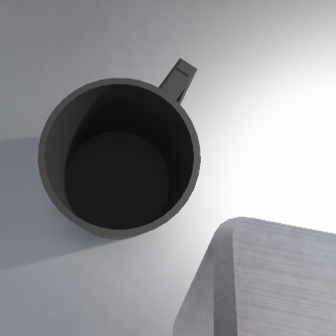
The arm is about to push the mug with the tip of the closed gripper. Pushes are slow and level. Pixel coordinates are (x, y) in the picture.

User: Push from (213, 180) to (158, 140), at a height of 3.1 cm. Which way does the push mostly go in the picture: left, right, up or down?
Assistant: left

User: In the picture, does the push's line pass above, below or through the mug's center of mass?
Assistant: Above it

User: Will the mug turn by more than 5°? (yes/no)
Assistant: yes
